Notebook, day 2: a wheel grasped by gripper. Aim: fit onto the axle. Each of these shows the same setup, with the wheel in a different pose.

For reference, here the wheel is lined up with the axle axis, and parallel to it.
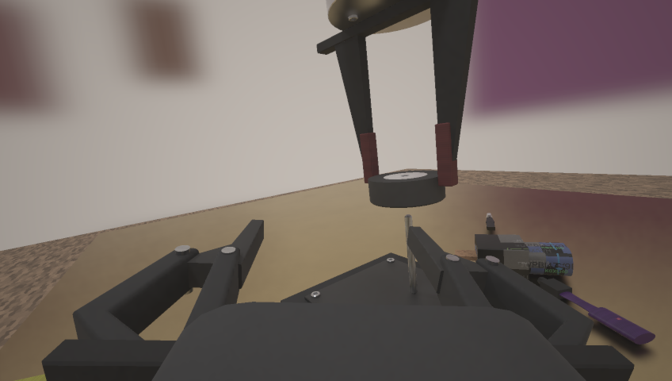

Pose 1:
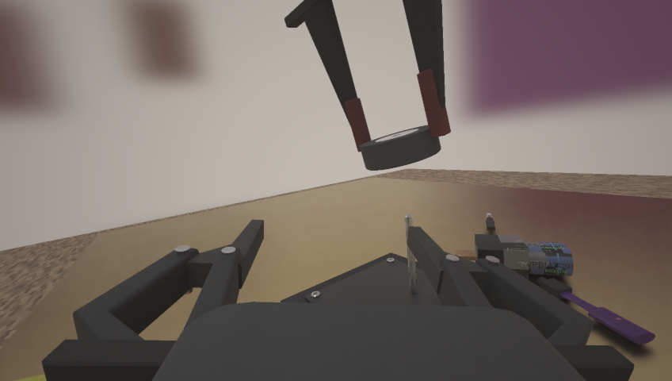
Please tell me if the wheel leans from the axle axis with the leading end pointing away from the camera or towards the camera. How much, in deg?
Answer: away, 5 deg

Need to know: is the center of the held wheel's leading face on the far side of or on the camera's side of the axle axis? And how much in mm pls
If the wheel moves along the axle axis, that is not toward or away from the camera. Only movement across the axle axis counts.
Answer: camera's side, 0.9 mm

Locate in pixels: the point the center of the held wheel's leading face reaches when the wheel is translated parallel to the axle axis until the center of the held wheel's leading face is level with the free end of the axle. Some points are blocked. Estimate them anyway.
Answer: [406, 215]

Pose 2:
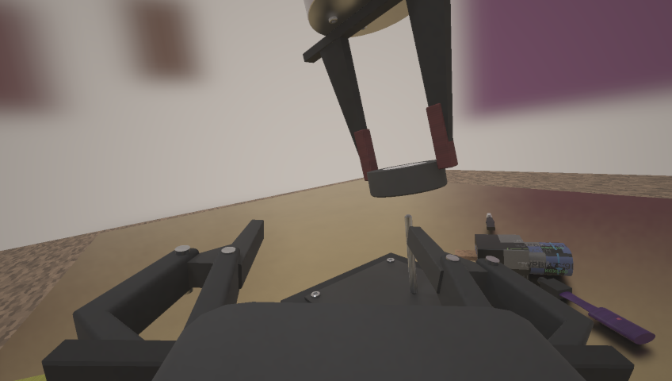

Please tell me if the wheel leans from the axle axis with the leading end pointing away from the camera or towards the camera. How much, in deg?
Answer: towards, 4 deg

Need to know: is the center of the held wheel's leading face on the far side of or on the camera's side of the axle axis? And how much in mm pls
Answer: camera's side, 2.9 mm

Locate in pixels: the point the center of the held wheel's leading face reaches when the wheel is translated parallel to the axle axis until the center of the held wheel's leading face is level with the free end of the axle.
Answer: [410, 216]

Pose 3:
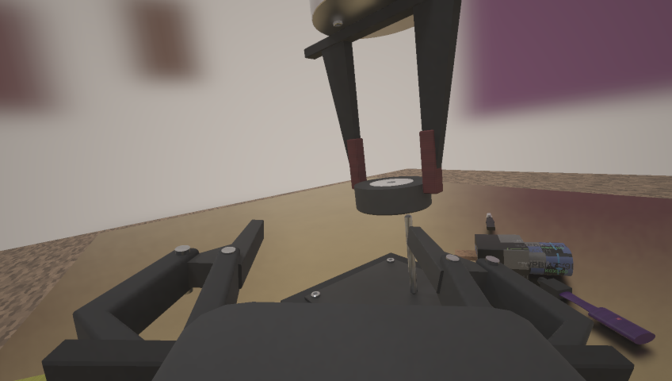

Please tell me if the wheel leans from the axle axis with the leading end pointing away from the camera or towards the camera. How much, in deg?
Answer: 0 deg

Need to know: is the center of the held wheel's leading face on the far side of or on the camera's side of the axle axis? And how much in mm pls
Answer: camera's side, 3.4 mm

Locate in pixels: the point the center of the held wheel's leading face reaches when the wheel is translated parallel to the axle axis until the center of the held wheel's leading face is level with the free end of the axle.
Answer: [394, 217]

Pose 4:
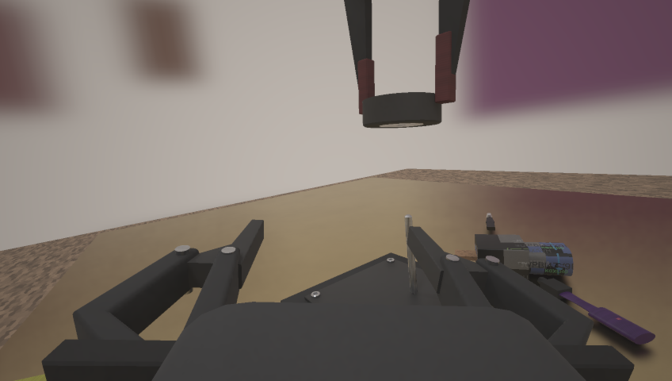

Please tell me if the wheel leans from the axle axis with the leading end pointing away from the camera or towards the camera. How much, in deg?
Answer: towards, 3 deg

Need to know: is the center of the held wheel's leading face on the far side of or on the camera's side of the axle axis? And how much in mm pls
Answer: 0.0 mm

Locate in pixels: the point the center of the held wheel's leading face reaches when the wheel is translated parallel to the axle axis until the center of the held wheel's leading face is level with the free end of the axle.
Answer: [408, 214]

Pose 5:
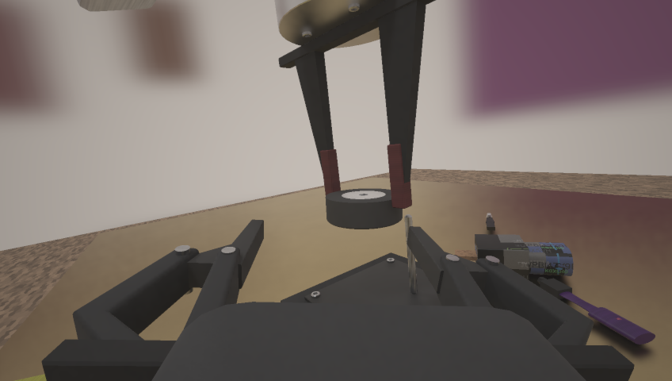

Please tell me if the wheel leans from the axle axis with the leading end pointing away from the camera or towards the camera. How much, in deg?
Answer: towards, 1 deg

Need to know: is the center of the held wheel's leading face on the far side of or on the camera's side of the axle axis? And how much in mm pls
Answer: camera's side, 8.9 mm

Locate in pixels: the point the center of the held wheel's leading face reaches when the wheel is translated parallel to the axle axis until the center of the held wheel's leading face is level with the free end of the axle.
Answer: [364, 222]

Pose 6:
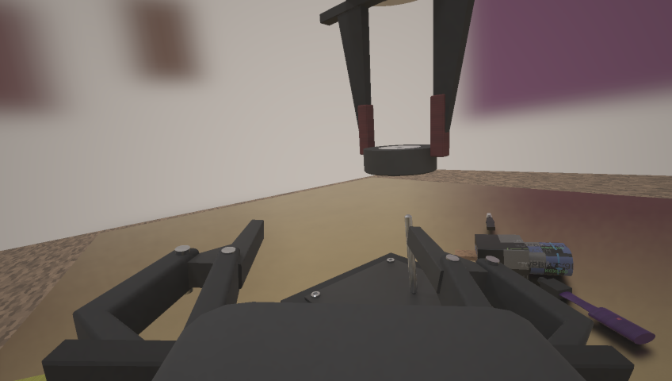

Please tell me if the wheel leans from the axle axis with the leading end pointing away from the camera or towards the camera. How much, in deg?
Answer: away, 2 deg

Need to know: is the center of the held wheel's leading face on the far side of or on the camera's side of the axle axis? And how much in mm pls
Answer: far side, 8.2 mm

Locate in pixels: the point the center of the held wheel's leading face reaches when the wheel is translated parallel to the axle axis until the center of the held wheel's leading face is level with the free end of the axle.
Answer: [403, 211]

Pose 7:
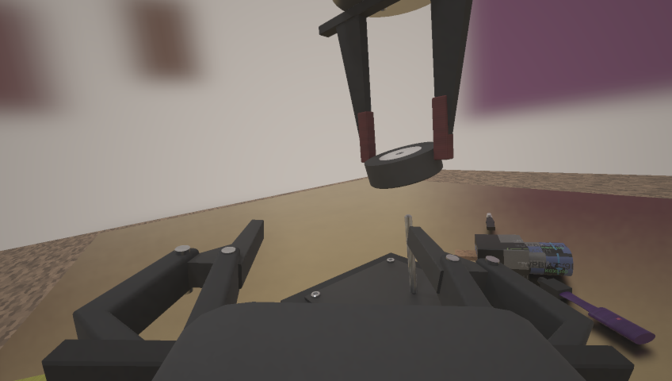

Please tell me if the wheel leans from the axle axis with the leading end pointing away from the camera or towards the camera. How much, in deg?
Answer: away, 7 deg

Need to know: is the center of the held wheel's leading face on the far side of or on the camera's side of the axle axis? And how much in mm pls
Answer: far side, 3.8 mm

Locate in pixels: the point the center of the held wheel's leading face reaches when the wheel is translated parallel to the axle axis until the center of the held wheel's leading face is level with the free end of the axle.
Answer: [408, 213]
